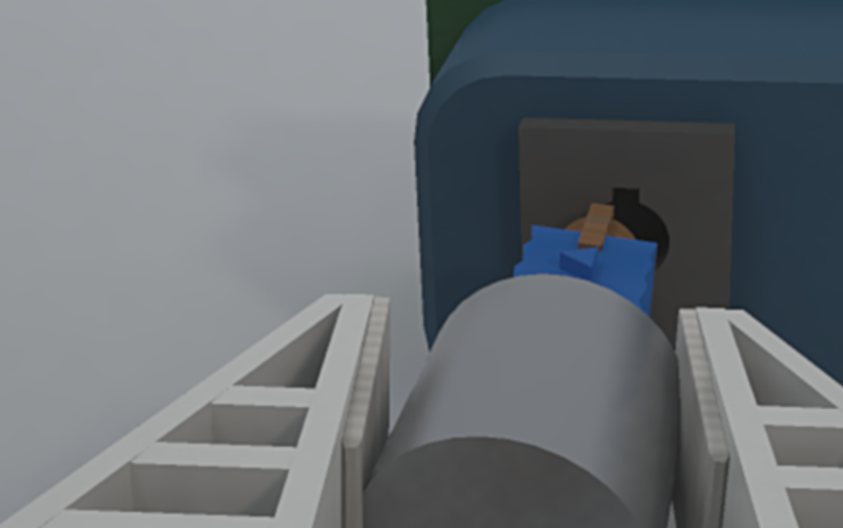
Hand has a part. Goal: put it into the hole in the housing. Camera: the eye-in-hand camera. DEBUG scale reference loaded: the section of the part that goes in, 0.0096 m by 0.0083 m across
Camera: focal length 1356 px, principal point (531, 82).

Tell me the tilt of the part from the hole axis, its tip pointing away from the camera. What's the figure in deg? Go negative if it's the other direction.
-3

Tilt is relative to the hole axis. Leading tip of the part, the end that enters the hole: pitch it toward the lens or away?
Away

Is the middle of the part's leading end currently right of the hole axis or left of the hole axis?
Left

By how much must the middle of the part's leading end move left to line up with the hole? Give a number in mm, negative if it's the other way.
-2

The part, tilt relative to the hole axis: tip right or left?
Right

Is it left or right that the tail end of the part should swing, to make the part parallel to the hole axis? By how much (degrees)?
Right, 3°

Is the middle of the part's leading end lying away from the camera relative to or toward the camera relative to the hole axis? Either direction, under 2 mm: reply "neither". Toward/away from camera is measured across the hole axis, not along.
neither

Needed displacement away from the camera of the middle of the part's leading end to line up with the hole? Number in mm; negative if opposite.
-1

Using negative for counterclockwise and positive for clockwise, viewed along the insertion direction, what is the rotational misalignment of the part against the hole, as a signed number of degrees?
+5°

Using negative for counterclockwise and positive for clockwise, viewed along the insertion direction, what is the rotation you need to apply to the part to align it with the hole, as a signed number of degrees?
-5°

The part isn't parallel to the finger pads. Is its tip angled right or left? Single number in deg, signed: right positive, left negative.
11
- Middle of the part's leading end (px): (601, 244)
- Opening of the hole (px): (625, 241)
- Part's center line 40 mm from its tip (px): (520, 501)
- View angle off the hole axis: 26°
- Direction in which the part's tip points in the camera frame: [0.19, -0.36, 0.91]
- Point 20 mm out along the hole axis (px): (609, 341)
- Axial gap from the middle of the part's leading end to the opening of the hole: 0 mm
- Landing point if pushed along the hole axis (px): (601, 242)
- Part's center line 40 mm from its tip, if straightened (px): (555, 486)
